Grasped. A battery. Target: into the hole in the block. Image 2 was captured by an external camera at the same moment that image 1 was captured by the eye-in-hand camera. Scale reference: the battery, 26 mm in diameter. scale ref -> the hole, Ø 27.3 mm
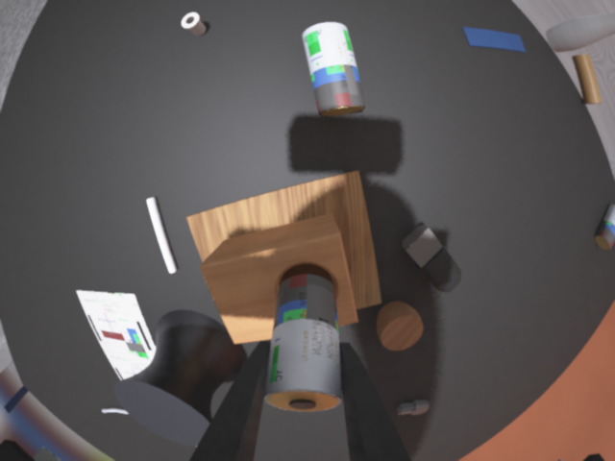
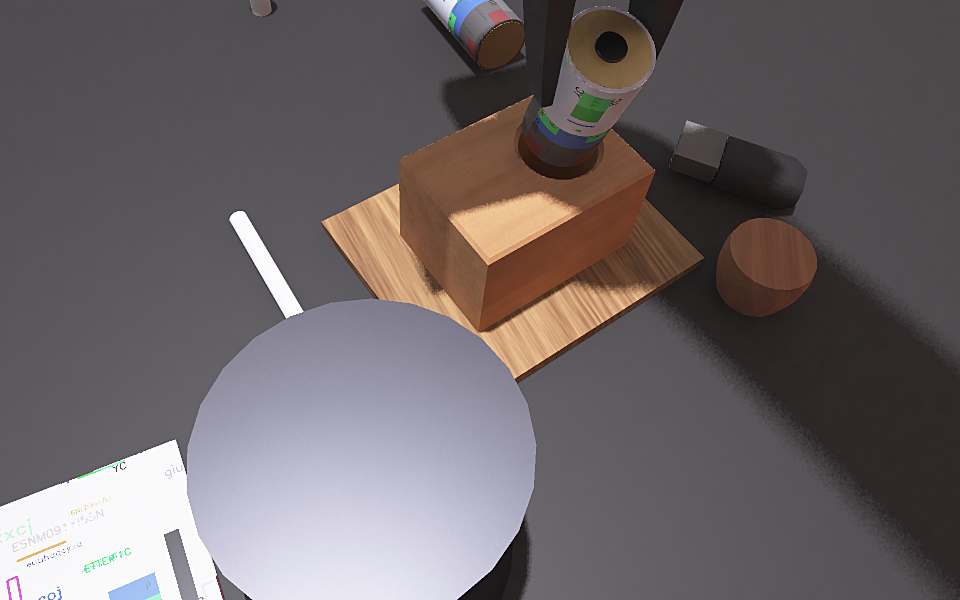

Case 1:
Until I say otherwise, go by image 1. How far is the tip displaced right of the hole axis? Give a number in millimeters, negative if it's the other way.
0

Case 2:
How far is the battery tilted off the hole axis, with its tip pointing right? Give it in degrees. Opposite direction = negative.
+1

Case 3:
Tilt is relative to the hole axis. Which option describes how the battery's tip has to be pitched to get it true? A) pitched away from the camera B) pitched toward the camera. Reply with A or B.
A

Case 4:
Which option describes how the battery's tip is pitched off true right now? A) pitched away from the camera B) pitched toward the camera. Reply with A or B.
B

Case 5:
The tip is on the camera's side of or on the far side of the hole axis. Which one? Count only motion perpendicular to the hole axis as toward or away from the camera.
camera's side

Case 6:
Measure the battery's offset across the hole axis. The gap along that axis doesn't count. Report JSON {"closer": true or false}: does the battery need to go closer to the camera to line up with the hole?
{"closer": false}

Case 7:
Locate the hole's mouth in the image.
(306, 291)

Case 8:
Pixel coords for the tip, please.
(306, 294)

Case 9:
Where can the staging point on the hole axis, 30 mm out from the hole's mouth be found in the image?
(305, 330)

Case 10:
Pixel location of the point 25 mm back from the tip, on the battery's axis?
(305, 341)

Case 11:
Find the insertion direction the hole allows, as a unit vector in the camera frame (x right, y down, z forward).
[0.03, -0.30, 0.95]

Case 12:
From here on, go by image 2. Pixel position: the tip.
(560, 130)

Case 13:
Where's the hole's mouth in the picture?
(559, 144)

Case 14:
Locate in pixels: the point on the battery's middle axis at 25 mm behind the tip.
(582, 93)

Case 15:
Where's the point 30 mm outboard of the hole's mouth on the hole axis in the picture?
(575, 76)

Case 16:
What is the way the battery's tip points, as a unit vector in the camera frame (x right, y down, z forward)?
[-0.17, 0.23, 0.96]

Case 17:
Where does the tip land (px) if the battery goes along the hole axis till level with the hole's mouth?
(557, 141)

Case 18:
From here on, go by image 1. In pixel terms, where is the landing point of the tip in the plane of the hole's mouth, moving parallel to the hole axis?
(307, 288)
